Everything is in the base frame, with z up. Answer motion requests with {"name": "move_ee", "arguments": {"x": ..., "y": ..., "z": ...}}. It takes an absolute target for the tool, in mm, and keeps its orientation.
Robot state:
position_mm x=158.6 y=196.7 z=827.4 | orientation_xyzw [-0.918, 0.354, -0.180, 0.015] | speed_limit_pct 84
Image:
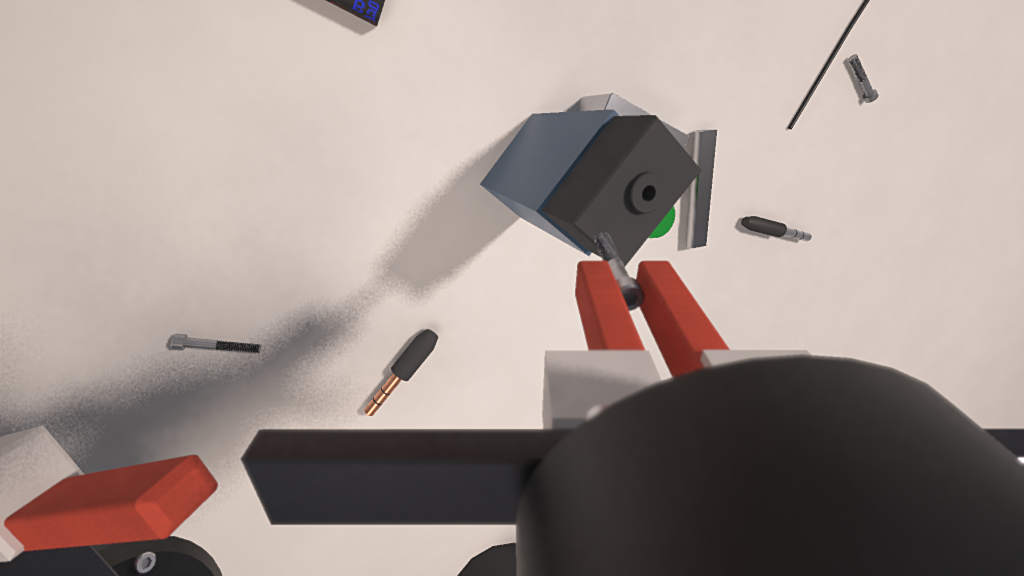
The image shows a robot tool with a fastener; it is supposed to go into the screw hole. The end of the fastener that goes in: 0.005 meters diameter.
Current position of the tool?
x=158.6 y=196.7 z=827.4
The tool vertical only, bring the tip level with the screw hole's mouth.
{"name": "move_ee", "arguments": {"x": 158.6, "y": 196.7, "z": 824.6}}
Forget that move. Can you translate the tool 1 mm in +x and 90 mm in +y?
{"name": "move_ee", "arguments": {"x": 159.6, "y": 286.7, "z": 827.4}}
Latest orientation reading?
[-0.918, 0.354, -0.180, 0.015]
